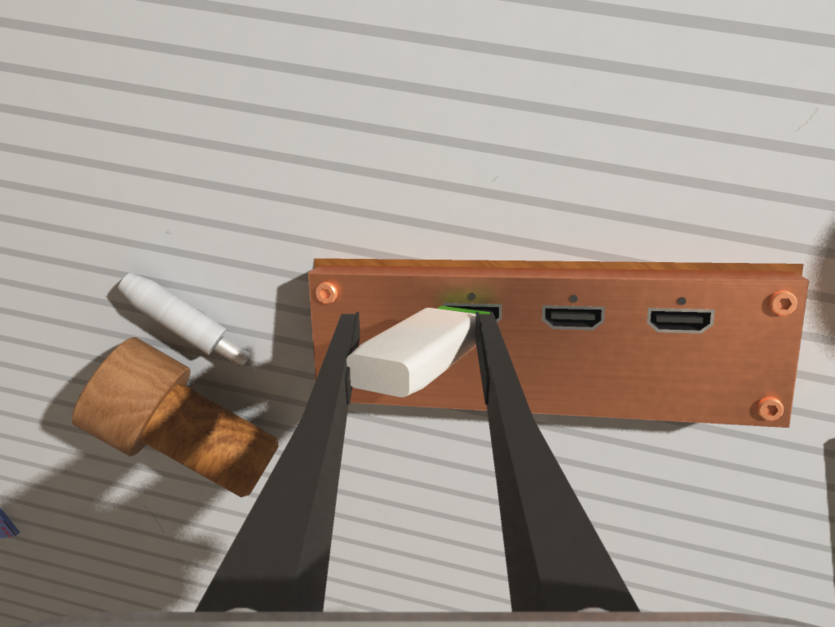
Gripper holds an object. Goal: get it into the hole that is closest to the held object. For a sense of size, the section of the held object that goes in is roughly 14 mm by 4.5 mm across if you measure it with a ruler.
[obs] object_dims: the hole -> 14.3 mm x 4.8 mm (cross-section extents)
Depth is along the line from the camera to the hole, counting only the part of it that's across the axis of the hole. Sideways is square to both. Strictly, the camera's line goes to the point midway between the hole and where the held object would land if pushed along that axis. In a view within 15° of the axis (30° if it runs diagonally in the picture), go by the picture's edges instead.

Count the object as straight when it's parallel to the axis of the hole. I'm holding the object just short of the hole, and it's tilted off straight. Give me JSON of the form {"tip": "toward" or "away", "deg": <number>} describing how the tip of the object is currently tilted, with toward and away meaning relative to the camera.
{"tip": "toward", "deg": 7.1}
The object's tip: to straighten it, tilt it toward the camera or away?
Away, by 7.1°.
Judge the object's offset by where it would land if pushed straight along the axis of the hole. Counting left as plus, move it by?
-1.4 mm
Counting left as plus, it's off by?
1.4 mm
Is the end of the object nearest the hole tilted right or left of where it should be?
right
